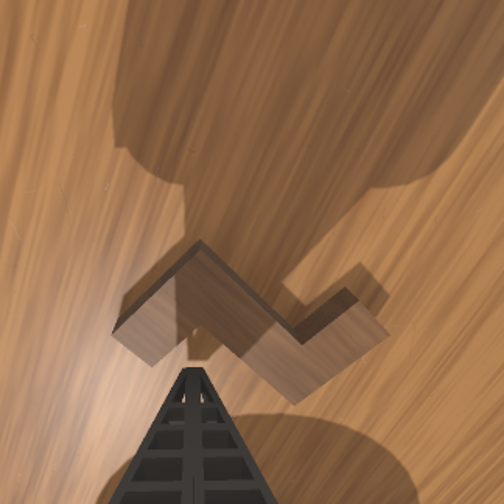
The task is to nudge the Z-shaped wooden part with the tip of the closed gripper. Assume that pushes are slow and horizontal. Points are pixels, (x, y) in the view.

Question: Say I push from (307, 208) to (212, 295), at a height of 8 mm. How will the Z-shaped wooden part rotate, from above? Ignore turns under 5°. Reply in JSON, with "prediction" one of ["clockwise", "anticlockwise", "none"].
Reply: {"prediction": "anticlockwise"}
